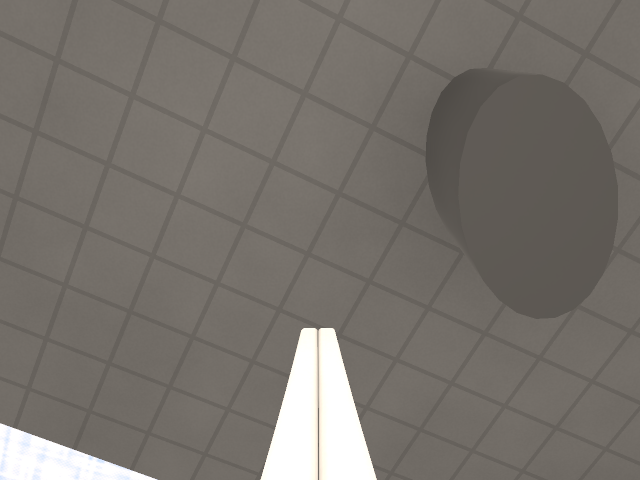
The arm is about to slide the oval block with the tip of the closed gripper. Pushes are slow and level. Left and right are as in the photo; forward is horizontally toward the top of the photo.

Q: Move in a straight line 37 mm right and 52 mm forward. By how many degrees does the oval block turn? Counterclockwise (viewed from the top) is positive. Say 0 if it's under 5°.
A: -27

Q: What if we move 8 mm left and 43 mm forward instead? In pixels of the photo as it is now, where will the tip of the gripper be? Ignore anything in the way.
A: (286, 193)
